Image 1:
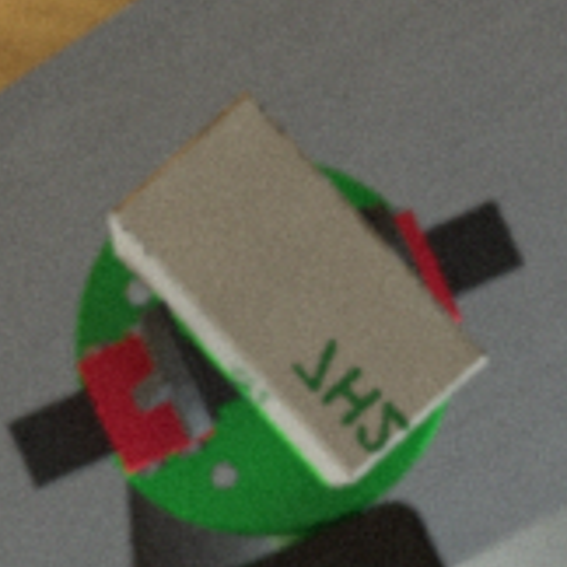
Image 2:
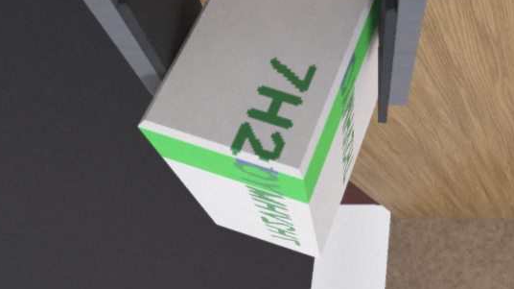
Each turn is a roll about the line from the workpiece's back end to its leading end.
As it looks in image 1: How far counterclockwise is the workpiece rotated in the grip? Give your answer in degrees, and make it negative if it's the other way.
17

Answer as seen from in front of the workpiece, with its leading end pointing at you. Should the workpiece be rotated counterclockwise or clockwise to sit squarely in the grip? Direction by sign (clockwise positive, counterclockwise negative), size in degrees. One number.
17
